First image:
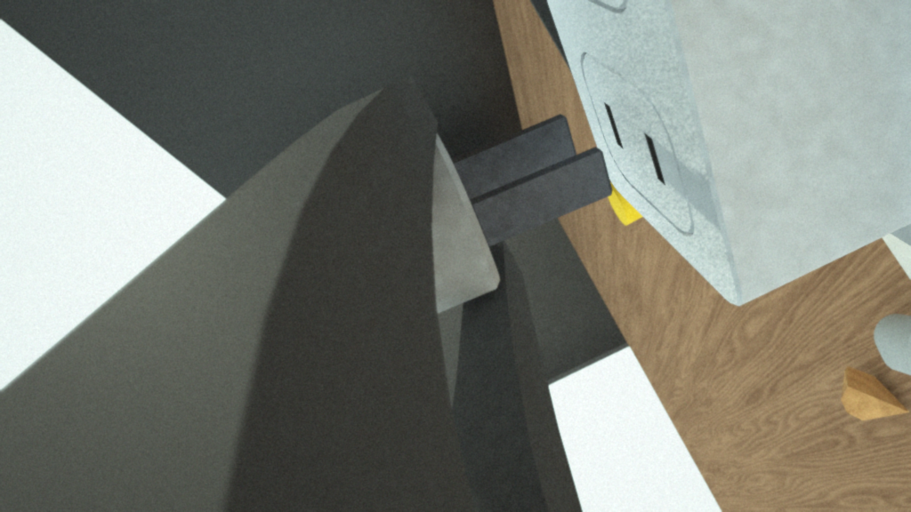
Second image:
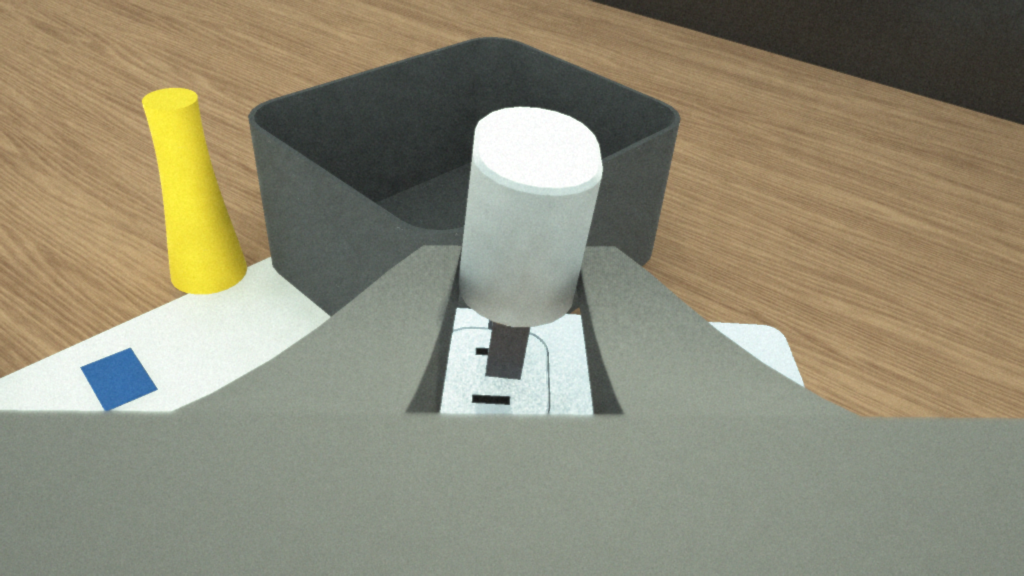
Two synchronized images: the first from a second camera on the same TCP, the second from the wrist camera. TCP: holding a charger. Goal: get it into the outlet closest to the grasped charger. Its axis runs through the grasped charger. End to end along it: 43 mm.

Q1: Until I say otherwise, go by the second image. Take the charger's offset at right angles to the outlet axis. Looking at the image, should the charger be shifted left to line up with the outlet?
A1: Yes
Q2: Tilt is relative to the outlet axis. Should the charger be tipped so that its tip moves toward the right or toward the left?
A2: Its tip should move toward the right.
